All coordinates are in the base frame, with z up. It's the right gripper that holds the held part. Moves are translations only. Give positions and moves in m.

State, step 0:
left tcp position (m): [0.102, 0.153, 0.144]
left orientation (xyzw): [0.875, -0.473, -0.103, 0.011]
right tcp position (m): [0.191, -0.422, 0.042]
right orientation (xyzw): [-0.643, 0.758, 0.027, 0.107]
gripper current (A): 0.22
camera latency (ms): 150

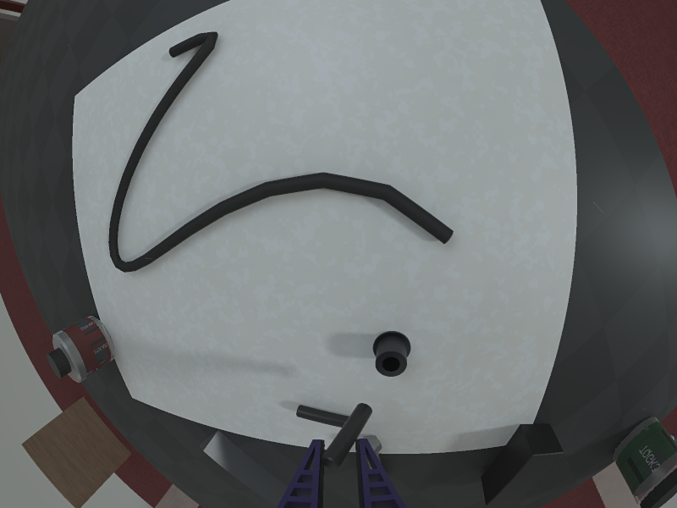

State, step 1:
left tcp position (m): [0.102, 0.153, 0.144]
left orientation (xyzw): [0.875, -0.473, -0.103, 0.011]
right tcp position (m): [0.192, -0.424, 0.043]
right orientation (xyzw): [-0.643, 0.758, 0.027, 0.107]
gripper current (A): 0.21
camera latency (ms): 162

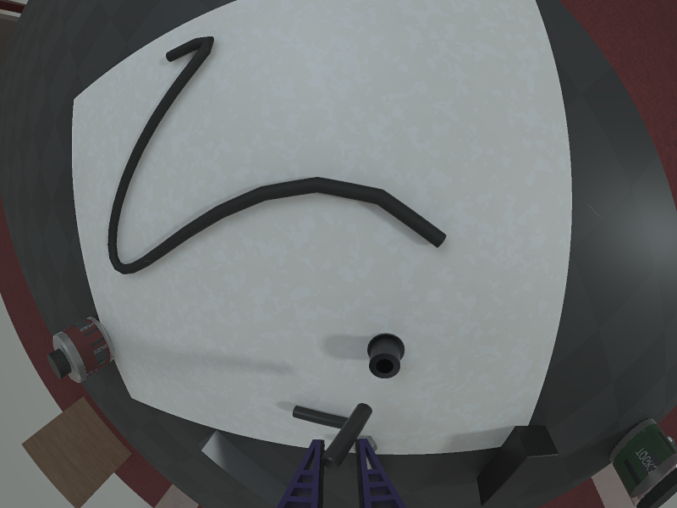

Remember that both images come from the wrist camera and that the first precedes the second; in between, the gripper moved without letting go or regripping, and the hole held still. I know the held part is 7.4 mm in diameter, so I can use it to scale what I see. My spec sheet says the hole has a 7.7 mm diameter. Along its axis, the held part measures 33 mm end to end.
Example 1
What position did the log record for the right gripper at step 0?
[0.191, -0.422, 0.042]
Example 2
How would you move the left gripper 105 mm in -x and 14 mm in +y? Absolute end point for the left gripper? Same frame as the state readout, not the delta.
[-0.003, 0.167, 0.144]
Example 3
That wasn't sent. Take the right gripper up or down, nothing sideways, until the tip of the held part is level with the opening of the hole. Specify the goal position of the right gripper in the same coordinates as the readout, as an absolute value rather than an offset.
[0.192, -0.424, 0.033]
